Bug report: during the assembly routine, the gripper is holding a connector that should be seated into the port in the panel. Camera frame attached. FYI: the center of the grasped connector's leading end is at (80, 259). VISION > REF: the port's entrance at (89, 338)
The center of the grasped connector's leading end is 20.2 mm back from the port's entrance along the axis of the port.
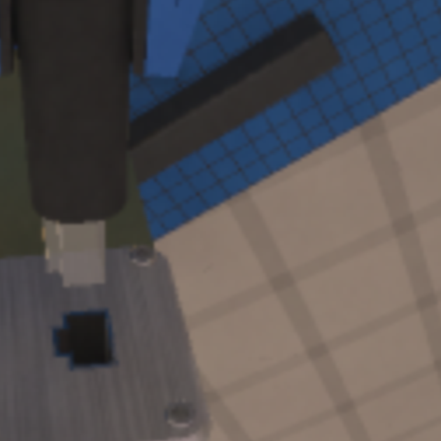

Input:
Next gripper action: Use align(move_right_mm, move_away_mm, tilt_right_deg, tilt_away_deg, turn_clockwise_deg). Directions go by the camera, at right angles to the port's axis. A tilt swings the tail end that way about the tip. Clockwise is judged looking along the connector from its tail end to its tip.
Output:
align(1.3, 0.2, 0, 4, 0)
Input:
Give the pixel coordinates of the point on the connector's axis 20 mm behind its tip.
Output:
(77, 167)
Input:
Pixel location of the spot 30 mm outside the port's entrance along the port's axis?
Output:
(87, 212)
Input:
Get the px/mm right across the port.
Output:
5.5
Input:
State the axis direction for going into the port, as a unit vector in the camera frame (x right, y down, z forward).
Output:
[0.02, 0.72, 0.69]
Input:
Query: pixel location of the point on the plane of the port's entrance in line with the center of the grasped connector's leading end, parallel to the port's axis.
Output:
(82, 339)
